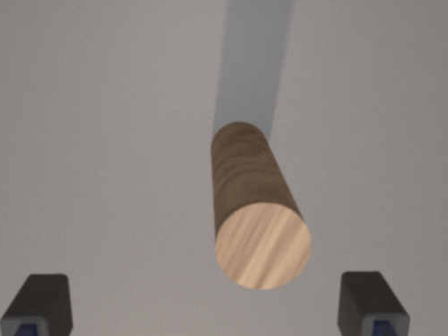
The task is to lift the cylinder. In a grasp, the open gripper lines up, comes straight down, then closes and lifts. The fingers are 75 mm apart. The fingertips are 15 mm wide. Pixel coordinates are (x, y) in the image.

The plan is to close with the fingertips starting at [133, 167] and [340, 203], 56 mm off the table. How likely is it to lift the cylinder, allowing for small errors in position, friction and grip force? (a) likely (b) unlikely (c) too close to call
a
